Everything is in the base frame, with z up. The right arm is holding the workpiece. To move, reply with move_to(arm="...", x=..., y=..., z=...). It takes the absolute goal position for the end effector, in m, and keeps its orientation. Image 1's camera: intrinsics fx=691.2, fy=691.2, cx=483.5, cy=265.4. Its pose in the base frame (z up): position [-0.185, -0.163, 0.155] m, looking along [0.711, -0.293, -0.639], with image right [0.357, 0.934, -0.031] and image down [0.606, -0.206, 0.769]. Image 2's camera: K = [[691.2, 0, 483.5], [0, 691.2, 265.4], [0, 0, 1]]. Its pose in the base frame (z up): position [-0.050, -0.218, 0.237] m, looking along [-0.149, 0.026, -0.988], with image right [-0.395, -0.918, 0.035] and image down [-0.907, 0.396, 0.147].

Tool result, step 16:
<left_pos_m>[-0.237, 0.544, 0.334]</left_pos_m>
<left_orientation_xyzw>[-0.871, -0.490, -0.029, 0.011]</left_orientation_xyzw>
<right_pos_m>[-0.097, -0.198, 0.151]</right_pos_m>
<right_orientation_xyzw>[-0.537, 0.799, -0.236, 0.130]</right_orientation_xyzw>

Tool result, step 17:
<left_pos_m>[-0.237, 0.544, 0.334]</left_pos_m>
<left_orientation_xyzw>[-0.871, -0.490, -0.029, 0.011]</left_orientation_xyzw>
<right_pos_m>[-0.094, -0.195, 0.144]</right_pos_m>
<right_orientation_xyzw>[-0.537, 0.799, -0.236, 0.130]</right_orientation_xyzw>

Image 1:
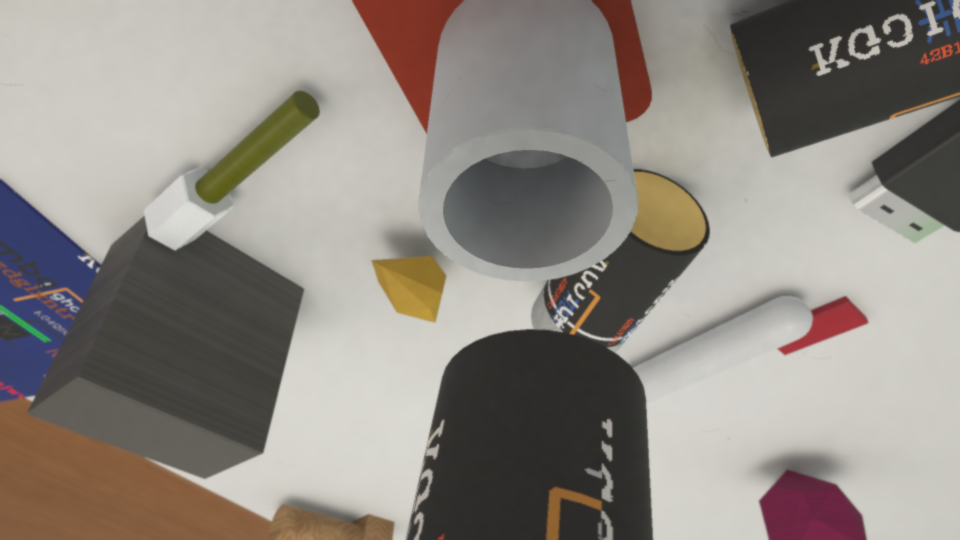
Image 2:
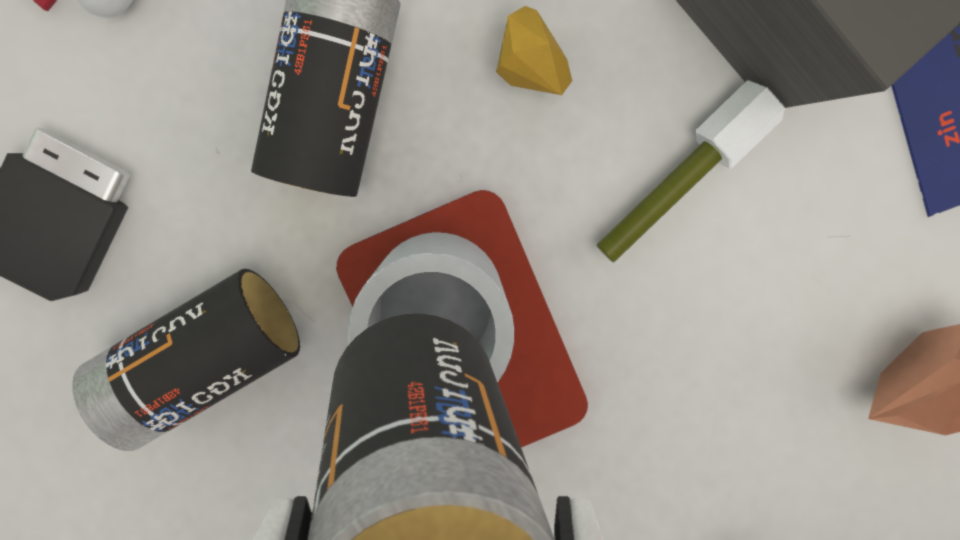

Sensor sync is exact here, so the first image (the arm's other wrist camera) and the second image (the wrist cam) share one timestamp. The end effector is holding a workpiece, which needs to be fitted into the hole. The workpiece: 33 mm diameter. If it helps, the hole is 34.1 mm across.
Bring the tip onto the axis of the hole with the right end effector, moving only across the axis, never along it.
move_to(arm="right", x=-0.094, y=-0.197, z=0.144)
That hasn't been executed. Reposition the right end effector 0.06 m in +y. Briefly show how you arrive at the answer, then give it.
Now at [-0.094, -0.195, 0.144]
Move by [0.000, 0.060, 0.000]
x: -0.094 + 0.000 = -0.094
y: -0.195 + 0.060 = -0.135
z: 0.144 + 0.000 = 0.144
Answer: move_to(arm="right", x=-0.094, y=-0.135, z=0.144)
